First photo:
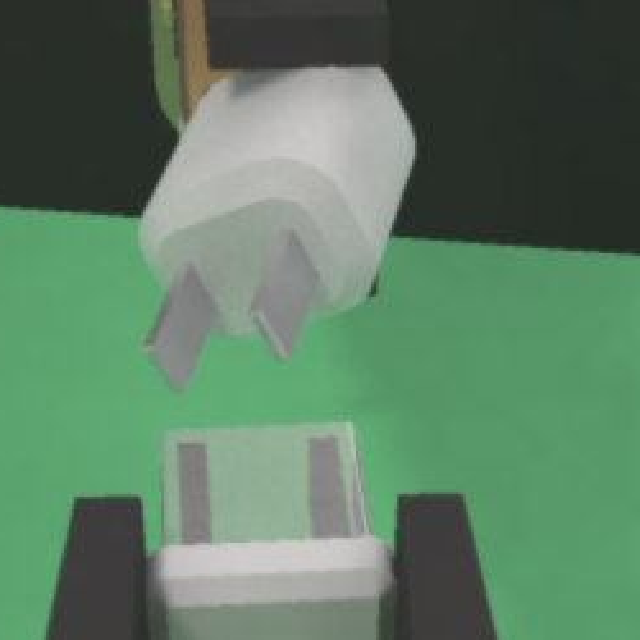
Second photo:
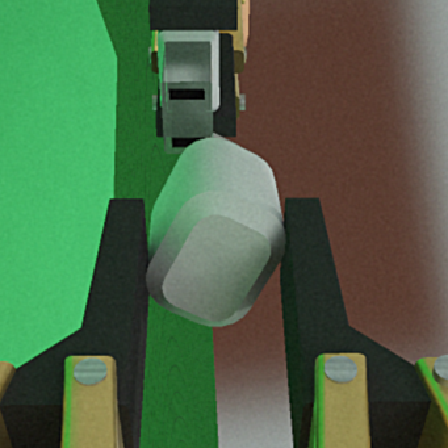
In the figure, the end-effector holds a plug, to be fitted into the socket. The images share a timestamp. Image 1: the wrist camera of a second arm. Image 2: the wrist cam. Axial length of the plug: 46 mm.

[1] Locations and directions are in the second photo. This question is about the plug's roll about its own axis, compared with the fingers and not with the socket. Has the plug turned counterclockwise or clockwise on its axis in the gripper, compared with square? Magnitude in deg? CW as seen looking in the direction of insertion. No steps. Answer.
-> clockwise, 28°
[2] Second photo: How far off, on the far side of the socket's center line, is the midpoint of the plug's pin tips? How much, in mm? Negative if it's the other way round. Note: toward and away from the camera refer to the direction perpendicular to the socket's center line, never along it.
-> 3.5
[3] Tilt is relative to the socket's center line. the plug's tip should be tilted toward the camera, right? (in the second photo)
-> yes
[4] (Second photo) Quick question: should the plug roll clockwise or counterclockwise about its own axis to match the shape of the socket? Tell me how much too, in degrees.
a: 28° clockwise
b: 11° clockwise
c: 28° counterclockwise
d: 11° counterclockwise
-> c
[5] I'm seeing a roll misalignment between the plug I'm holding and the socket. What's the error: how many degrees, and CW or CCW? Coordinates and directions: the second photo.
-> 28° CW
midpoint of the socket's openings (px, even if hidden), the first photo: (258, 470)
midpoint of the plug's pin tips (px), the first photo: (214, 355)
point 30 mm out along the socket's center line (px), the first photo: (241, 295)
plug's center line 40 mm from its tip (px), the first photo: (299, 149)
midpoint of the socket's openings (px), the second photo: (187, 119)
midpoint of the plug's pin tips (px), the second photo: (210, 166)
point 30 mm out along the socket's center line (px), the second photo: (185, 209)
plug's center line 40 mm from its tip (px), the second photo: (215, 253)
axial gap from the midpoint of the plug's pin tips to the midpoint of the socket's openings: 12.2 mm
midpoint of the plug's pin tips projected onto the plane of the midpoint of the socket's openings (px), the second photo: (210, 132)
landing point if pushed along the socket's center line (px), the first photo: (219, 431)
